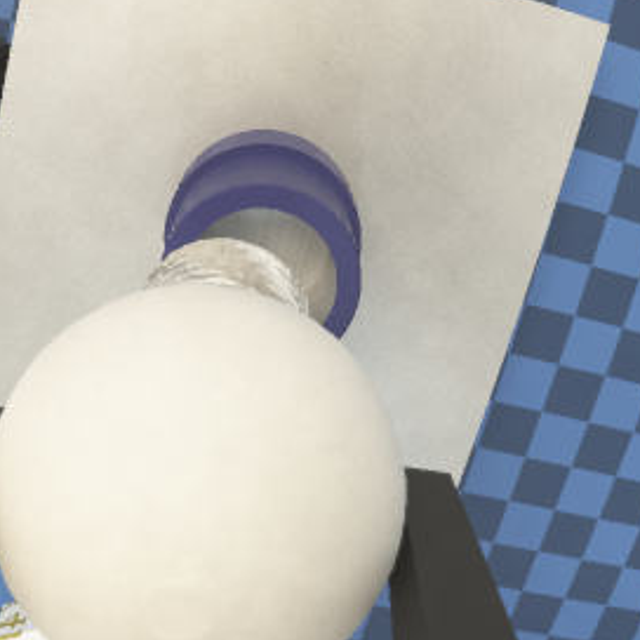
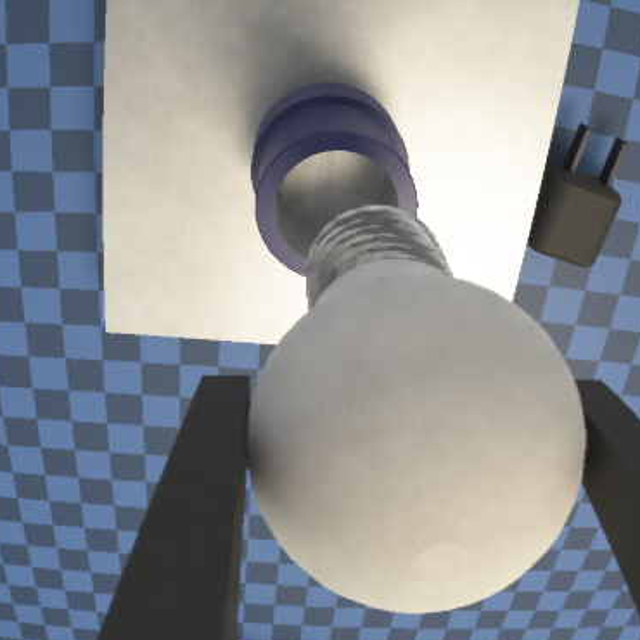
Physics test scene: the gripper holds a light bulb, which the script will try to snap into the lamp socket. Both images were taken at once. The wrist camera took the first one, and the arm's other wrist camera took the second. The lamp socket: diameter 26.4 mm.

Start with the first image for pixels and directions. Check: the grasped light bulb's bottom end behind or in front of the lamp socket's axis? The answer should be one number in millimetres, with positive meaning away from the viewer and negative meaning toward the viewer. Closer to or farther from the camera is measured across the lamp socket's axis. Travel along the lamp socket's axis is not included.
-2
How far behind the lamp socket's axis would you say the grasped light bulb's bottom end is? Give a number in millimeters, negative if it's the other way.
-2
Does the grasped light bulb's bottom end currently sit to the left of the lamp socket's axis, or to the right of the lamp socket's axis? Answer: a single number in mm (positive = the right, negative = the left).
-5
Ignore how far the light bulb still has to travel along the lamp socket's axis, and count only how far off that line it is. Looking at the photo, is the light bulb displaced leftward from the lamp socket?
Yes
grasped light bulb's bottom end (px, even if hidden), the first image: [222, 317]
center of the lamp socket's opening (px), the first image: [260, 282]
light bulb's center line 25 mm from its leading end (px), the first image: [212, 383]
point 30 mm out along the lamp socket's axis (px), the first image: [256, 345]
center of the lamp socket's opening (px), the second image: [337, 209]
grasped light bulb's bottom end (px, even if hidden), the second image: [374, 266]
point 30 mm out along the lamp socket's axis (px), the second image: [346, 267]
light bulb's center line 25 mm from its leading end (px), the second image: [390, 331]
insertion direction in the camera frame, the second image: [-0.02, -0.58, 0.82]
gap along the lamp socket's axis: 25 mm
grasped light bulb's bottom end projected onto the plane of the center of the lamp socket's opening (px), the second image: [362, 218]
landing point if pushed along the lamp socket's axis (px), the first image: [230, 268]
